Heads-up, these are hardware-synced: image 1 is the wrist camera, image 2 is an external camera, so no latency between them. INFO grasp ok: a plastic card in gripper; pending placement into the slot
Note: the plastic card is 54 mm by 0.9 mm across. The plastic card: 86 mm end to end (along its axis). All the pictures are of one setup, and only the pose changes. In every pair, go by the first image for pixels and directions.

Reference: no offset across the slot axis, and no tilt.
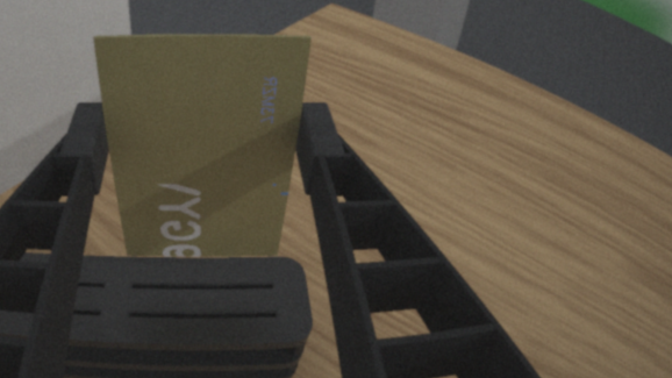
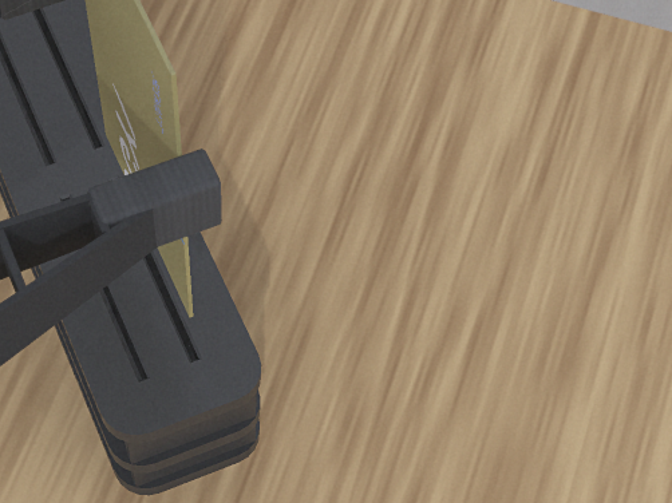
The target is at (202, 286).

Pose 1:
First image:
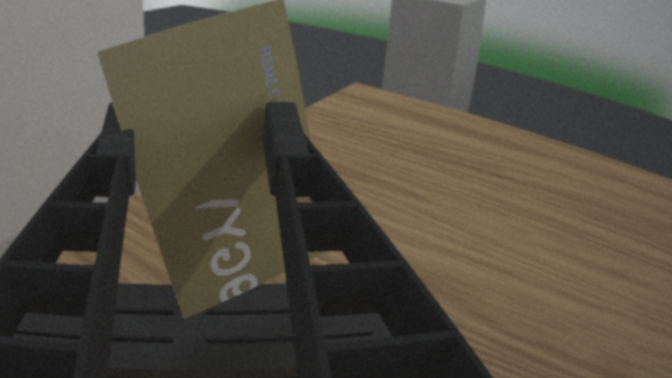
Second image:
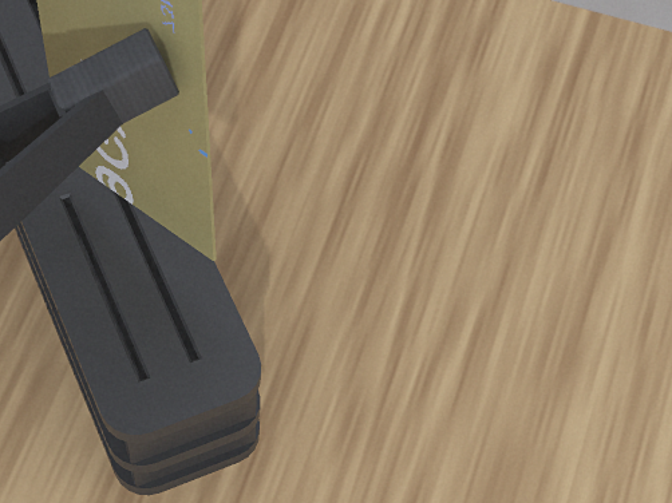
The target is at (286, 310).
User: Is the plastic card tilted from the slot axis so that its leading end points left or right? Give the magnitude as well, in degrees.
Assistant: right, 14°

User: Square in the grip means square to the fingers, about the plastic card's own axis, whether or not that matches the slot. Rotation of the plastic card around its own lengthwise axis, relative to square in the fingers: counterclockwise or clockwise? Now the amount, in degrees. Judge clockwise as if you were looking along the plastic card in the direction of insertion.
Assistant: counterclockwise, 22°

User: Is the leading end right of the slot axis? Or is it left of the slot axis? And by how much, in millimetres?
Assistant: left, 10.1 mm

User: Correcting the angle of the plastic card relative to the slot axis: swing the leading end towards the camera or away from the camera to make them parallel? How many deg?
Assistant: away, 2°
